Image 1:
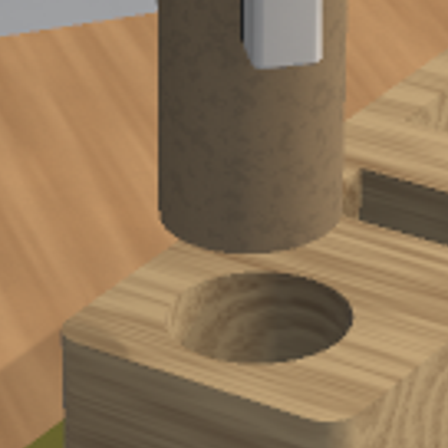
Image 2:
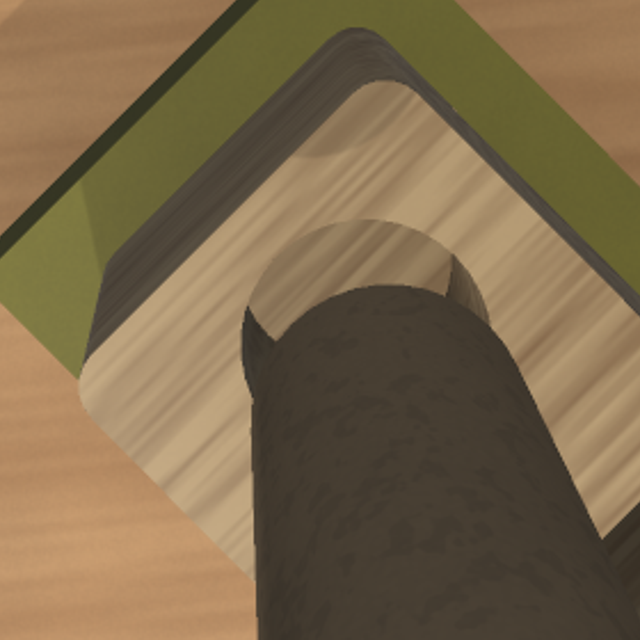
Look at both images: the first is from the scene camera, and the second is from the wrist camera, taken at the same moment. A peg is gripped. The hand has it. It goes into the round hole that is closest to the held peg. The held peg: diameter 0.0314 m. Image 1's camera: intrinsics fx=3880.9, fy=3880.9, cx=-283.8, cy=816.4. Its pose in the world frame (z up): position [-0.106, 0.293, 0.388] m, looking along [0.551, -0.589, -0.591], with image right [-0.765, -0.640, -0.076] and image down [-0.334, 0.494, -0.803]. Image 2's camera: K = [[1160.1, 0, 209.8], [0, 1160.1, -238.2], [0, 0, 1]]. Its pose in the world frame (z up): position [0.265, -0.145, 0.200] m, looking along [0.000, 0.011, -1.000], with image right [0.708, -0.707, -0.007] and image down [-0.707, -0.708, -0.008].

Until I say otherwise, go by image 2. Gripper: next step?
Move the peg 1.6 mm away from the camera. Then push it straight in.
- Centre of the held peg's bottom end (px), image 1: [250, 209]
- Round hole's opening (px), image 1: [258, 317]
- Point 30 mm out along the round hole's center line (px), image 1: [260, 162]
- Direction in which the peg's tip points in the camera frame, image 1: [0.08, 0.80, 0.60]
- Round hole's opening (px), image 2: [366, 345]
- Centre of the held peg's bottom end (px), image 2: [390, 424]
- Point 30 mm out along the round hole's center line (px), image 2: [403, 487]
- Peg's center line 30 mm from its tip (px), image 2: [438, 620]
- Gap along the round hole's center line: 21.2 mm
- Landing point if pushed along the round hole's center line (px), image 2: [366, 332]
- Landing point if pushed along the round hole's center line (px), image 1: [249, 318]
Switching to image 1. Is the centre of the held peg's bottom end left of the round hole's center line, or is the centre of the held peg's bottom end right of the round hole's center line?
Left
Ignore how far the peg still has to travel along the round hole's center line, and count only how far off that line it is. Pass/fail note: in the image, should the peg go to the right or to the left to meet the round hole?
To the right
